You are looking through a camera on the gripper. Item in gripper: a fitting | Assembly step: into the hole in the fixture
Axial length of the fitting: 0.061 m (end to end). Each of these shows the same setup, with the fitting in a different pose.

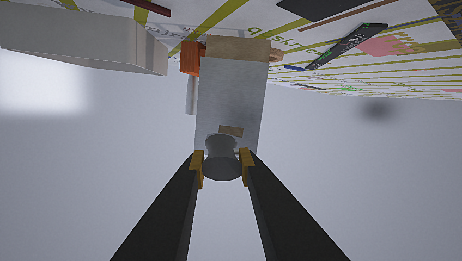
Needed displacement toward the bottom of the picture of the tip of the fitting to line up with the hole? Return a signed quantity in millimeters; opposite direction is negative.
1

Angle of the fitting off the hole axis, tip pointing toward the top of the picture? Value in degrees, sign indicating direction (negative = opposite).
9

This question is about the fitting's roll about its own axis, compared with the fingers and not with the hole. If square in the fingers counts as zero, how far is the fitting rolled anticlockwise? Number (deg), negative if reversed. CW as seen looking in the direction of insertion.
-7

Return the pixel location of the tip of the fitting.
(220, 135)

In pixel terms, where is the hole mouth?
(230, 131)

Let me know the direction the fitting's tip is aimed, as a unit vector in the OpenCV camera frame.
[-0.07, -0.32, 0.94]

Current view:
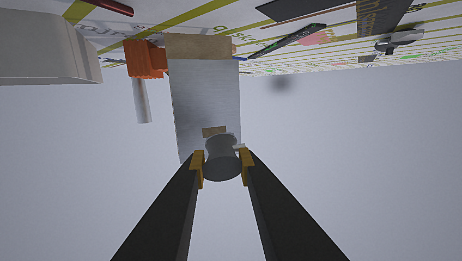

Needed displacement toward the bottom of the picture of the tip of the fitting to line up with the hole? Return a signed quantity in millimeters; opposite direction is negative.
2

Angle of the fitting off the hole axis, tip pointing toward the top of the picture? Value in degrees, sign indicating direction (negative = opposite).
6

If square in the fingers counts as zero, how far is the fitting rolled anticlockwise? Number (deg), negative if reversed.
9

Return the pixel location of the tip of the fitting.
(220, 135)

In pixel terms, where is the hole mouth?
(214, 131)

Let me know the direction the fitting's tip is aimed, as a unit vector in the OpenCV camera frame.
[-0.07, -0.32, 0.94]

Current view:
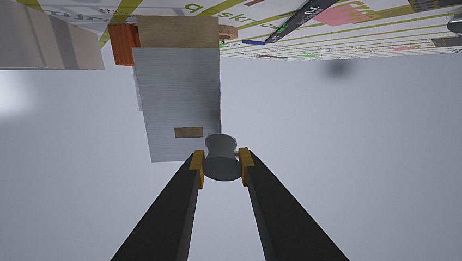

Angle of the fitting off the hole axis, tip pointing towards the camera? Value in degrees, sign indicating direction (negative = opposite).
0

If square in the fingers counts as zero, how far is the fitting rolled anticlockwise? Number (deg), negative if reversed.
-14

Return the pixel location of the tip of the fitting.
(220, 135)

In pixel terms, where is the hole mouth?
(188, 132)

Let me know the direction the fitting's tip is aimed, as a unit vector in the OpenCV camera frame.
[-0.07, -0.32, 0.94]

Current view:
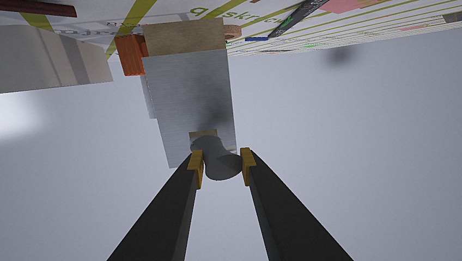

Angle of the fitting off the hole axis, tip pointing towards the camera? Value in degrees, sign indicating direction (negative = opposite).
-8

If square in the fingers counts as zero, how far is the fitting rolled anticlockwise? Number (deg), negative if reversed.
-2

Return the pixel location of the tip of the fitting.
(199, 137)

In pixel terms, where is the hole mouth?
(203, 135)

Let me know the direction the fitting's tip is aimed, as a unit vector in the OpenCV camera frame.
[-0.43, -0.27, 0.86]

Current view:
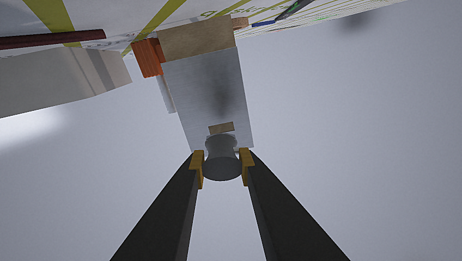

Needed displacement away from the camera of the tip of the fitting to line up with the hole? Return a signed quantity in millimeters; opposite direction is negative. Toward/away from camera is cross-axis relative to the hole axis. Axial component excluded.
2

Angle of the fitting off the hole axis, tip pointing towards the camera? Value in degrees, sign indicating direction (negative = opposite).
-6

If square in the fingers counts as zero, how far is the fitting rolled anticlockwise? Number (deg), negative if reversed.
0

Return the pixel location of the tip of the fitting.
(220, 135)

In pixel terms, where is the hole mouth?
(221, 128)

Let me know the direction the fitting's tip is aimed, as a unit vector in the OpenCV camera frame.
[-0.07, -0.32, 0.94]

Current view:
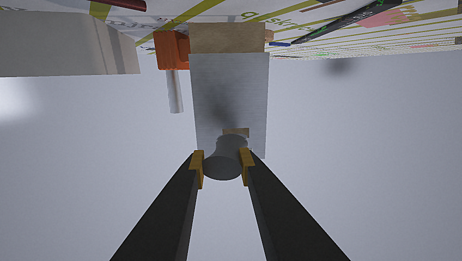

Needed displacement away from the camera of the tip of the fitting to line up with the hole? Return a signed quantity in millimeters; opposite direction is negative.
2

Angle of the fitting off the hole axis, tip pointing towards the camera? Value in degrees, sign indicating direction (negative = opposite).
-4

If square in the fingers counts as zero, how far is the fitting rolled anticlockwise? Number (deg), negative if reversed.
2

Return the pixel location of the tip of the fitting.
(235, 135)

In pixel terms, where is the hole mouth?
(235, 133)

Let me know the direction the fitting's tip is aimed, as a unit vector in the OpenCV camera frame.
[0.18, -0.31, 0.93]

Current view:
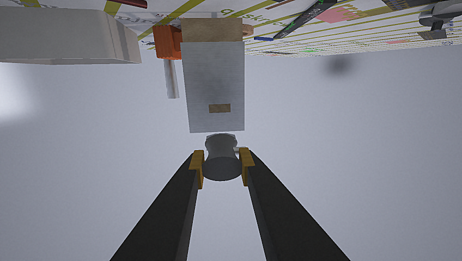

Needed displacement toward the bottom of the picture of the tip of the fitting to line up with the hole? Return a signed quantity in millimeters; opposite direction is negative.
-15

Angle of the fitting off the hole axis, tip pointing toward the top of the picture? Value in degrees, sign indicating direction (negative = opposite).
0

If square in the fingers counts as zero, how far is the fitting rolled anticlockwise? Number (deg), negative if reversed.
0

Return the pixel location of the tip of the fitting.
(220, 135)

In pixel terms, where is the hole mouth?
(219, 108)

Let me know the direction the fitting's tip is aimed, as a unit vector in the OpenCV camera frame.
[-0.07, -0.32, 0.94]

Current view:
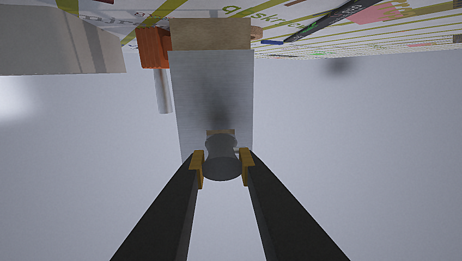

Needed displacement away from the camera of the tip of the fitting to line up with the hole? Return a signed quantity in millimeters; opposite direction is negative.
0

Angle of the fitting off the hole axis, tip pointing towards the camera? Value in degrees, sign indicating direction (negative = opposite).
0

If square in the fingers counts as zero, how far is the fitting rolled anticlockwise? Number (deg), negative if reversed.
0

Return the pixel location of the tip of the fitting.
(220, 135)

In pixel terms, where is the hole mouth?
(220, 135)

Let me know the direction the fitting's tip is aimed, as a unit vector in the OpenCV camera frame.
[-0.07, -0.32, 0.94]
